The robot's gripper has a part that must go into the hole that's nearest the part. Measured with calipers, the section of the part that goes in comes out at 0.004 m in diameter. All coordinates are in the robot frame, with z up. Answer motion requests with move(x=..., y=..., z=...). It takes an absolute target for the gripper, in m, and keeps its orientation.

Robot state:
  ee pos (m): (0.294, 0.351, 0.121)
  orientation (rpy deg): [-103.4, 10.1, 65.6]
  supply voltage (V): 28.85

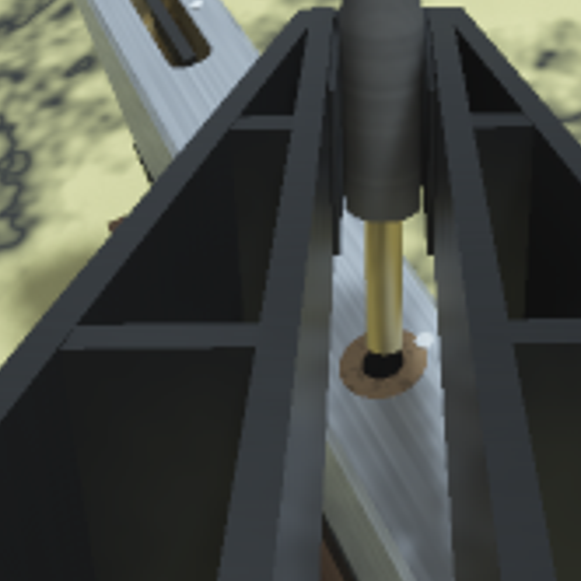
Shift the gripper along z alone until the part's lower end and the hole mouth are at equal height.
move(x=0.294, y=0.351, z=0.118)
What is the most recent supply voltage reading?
28.85 V
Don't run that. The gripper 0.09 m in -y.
move(x=0.294, y=0.261, z=0.121)
